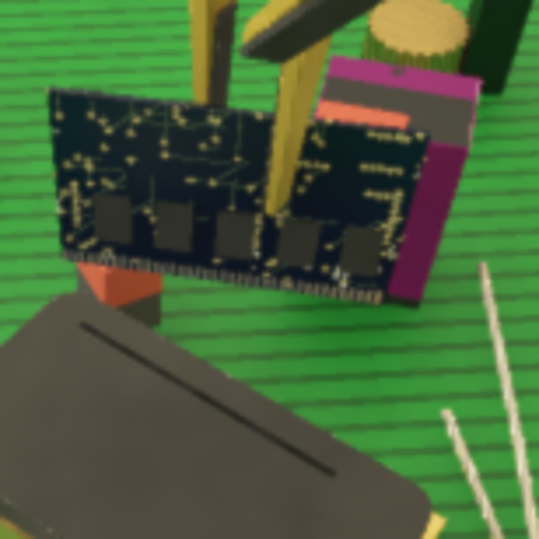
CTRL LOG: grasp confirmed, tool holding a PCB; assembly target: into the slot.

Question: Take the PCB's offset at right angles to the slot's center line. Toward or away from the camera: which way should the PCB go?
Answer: Toward the camera
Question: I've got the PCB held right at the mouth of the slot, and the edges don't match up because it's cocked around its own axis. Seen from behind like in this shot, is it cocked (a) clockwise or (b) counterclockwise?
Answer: b
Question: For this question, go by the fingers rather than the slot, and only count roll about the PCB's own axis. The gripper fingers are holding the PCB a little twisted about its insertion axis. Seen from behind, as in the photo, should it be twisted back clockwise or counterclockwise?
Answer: Clockwise
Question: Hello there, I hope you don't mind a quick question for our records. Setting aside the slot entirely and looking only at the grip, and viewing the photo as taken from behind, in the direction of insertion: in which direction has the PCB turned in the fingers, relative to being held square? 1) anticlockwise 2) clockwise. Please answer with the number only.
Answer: 1
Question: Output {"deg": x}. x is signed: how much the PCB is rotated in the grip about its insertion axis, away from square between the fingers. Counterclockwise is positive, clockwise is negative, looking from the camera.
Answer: {"deg": 26.6}
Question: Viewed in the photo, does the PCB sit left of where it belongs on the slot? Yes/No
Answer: No
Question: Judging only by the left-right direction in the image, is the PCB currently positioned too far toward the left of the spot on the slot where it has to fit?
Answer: No
